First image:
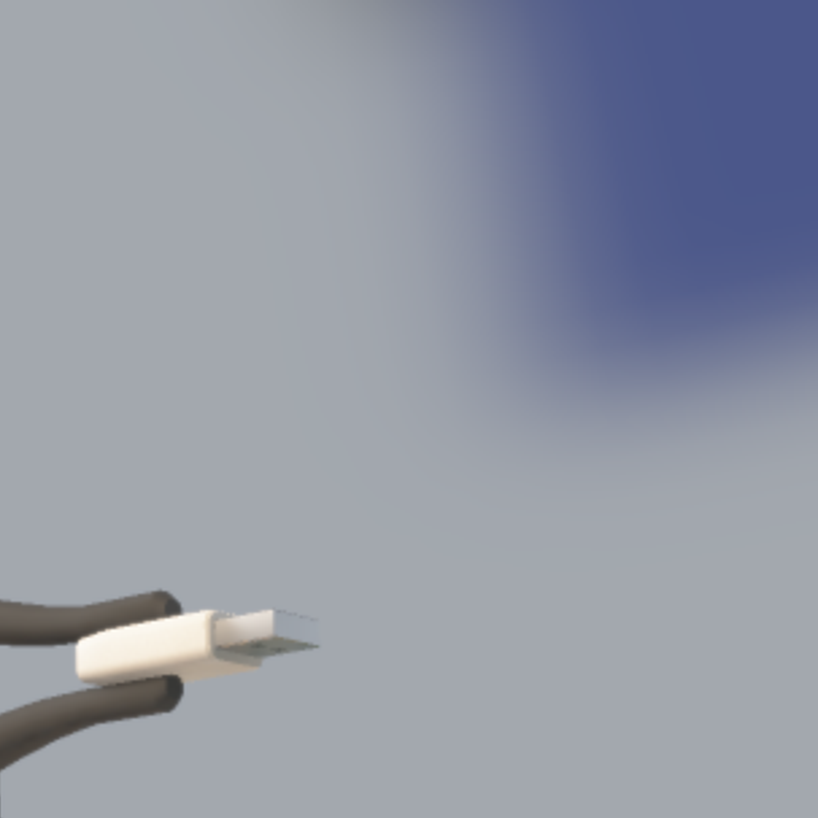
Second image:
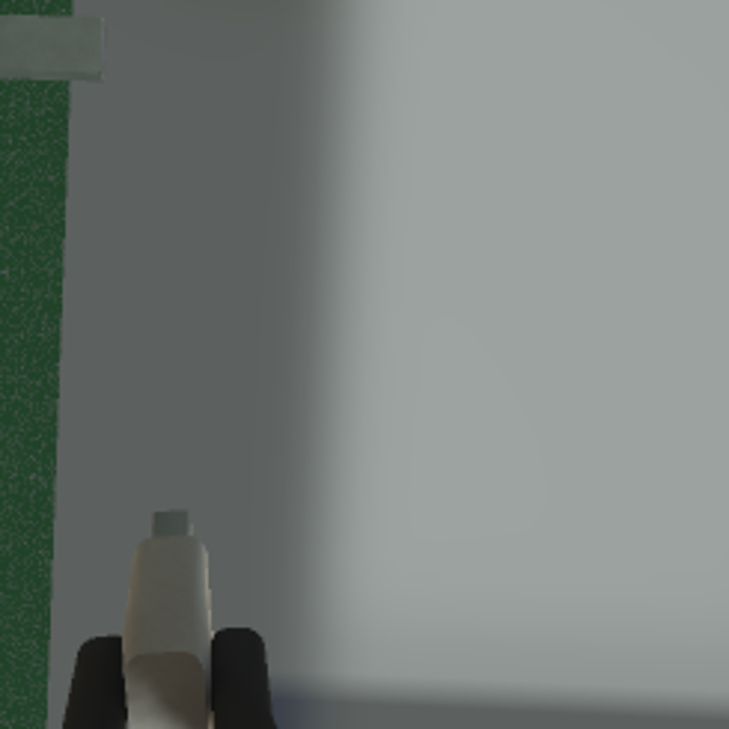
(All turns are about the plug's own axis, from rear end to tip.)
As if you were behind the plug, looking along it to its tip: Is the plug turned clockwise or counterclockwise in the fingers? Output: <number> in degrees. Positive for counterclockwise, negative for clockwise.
0
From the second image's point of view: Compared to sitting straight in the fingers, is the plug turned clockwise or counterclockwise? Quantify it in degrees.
0°
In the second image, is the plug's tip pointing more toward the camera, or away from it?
away
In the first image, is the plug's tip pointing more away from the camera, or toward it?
toward
